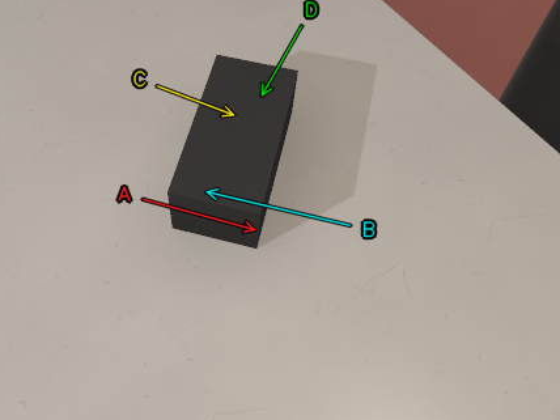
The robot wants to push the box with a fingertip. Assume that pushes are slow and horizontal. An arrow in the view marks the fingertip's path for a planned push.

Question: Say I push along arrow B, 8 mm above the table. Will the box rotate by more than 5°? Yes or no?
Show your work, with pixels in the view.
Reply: The push goes from [350, 225] to [206, 191].
In the view, it goes mostly left.
The center of mass is at [236, 148]. Projected to the push's height, it's at [235, 159].
The push's line passes below the center of mass.
Pushing left, below the center of mass, turns it clockwise.
Answer: Yes
